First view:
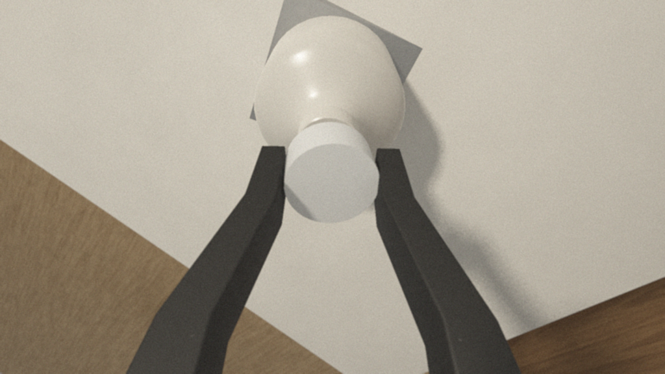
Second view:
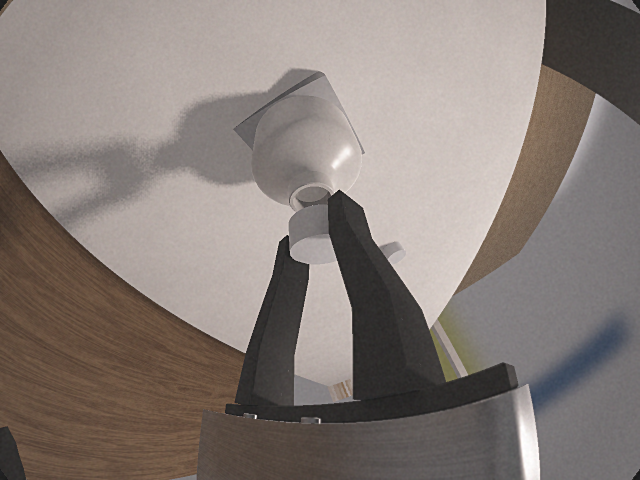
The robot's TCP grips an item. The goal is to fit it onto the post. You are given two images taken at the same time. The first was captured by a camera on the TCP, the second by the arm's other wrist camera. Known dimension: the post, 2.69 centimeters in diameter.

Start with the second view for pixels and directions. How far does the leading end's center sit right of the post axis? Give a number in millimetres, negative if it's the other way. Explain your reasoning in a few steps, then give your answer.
Leading end at [318, 222], post at [312, 200]
Gap along the axis ≈ 15.4 mm
Pushed straight on, it lands at [315, 202]
Its miss has a component of 2.5 px right
Scale that way ≈ 1.74 px/mm
Offset = 2.5 / 1.74 = 1.4 mm
=> +1.4
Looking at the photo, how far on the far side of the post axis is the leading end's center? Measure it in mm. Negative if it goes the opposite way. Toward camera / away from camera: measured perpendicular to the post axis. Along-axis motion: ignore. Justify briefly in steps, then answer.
The second view: leading end at [318, 222], post at [312, 200]
The first view: leading end at [328, 161], post at [328, 146]
Let g be the gap along the axis, d the offset away from the second view's camera, and s the offset to the right in the second view
s ≈ 1.4 mm
In the second view it looks 12.3 mm out along the axis: 0.71 g + 0.7 d = 12.3
In the first view it looks 5.8 mm out along the axis: 0.51 g - 0.64 d - 0.58 s = 5.8
Solving: g = 15.4 mm, d = 1.9 mm
=> +1.9
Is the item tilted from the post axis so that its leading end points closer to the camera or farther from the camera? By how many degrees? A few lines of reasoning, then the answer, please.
Leading end at [318, 222]
10 mm back along its center line: [320, 239]
If it were straight, that would be at [321, 237]
The difference has a component of 1.1 px farther from the camera
At about 1.13 px/mm, that's 1.1 / 1.13 = 1.0 mm
Its tail end leans asin(1.0 / 10) = 6° that way, so its leading end points closer to the camera
=> 6° closer
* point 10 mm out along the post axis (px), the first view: [328, 158]
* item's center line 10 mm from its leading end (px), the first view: [330, 175]
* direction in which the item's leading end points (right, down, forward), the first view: [-0.09, -0.55, 0.83]
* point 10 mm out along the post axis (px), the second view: [314, 213]
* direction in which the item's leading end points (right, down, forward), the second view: [-0.11, -0.86, 0.49]
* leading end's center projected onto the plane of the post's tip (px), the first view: [329, 141]
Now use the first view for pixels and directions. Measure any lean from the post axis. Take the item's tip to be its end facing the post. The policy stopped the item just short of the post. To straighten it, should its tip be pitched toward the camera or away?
Its tip should be pitched toward the camera.
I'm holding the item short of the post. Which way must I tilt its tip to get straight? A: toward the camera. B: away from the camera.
A
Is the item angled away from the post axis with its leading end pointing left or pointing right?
left
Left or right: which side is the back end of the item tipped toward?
Right
